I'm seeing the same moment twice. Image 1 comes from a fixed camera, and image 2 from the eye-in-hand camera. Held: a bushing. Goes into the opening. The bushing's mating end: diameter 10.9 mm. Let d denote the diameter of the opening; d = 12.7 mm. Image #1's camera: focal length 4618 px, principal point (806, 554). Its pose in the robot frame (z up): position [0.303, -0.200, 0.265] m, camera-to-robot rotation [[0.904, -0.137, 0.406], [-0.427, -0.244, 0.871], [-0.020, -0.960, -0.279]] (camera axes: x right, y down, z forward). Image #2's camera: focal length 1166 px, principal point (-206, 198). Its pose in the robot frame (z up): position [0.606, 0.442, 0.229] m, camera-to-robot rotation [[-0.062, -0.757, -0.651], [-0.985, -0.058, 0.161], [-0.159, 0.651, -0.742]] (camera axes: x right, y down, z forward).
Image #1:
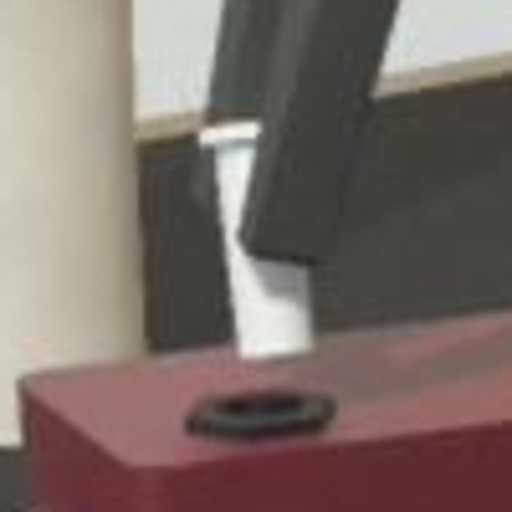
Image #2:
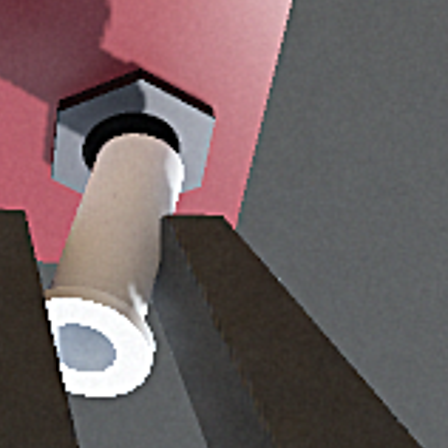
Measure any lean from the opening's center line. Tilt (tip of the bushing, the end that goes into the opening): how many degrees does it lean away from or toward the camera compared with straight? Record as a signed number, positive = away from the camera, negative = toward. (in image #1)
-13°
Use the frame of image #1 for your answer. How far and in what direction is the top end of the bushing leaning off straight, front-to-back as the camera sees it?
13° away from the camera
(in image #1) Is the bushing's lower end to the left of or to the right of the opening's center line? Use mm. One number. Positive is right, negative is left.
3.0
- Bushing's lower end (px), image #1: (277, 353)
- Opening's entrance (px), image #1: (260, 406)
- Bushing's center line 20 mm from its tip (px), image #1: (261, 215)
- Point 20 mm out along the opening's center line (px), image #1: (252, 271)
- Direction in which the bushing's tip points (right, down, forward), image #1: [0.12, 0.99, 0.06]
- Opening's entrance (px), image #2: (130, 150)
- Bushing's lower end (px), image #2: (139, 168)
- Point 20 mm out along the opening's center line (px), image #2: (139, 251)
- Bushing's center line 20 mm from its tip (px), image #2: (106, 270)
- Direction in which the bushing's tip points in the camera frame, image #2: [0.39, -0.61, 0.69]
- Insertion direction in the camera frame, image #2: [0.16, -0.65, 0.74]
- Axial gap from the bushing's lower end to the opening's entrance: 7.6 mm
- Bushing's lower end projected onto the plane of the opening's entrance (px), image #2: (135, 132)
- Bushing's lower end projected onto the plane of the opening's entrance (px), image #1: (280, 404)
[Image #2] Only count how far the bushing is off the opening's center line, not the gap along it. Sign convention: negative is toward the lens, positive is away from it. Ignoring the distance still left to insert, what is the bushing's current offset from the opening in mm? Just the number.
-2.9
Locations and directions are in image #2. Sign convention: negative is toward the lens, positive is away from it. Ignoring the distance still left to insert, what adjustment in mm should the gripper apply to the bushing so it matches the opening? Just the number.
2.9
